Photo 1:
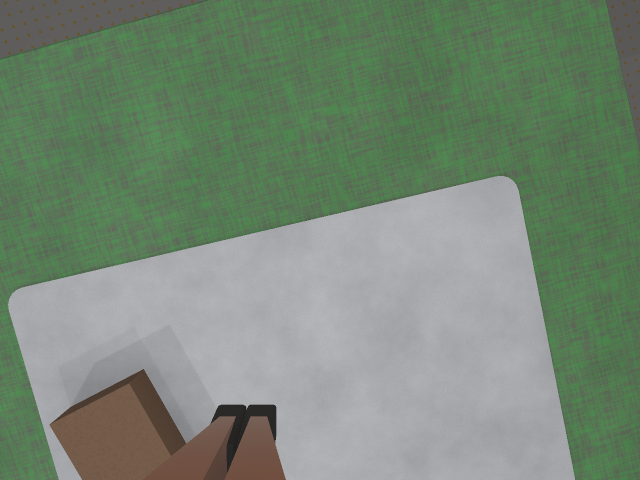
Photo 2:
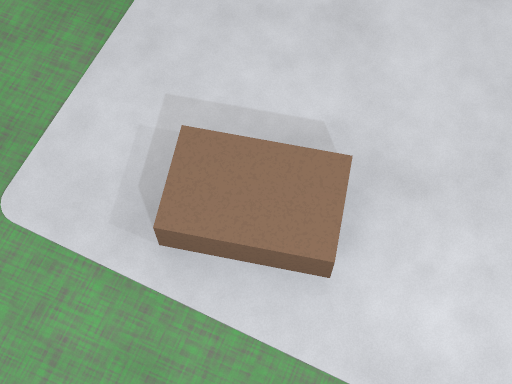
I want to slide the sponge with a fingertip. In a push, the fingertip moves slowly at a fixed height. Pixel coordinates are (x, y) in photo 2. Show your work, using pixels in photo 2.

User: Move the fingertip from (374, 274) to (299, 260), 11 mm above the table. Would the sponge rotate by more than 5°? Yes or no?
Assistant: Center of mass: (255, 200)
Looking along the push, its line passes 28 mm left of the center of mass.
Pushing on the left turns it clockwise.
Answer: Yes
